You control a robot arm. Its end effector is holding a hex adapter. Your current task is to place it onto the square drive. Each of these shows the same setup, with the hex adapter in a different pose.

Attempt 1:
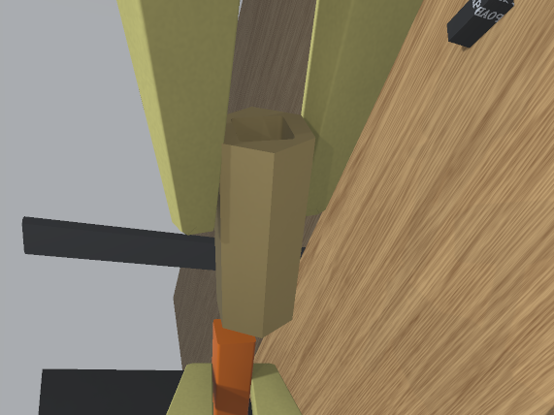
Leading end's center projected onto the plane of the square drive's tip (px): (252, 326)

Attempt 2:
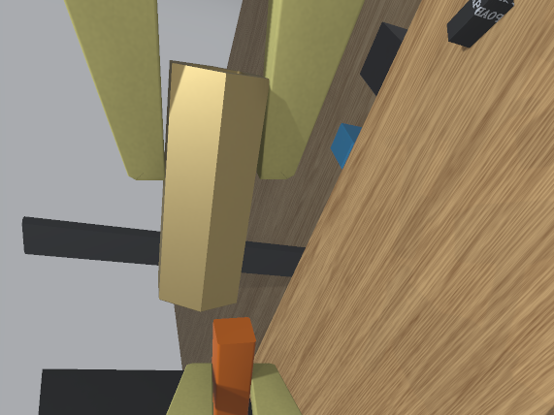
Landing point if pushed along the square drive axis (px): (196, 334)

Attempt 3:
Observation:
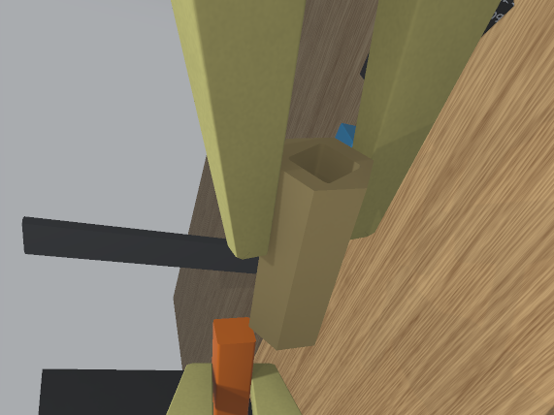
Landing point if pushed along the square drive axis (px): (285, 326)

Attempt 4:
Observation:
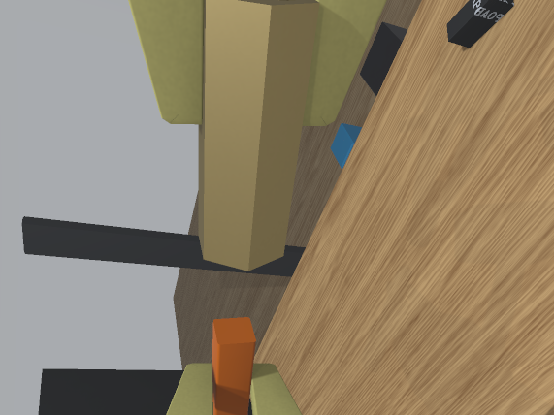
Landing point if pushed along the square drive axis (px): (234, 330)

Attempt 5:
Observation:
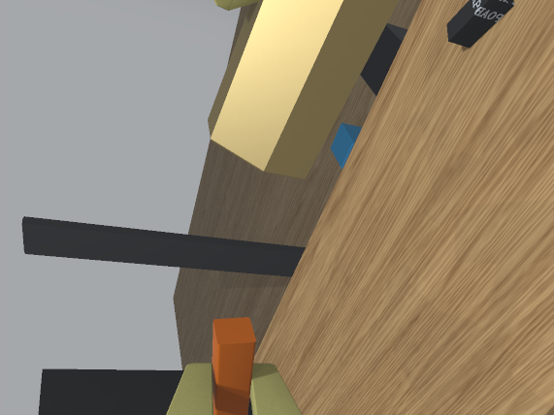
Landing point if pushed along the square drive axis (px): (238, 354)
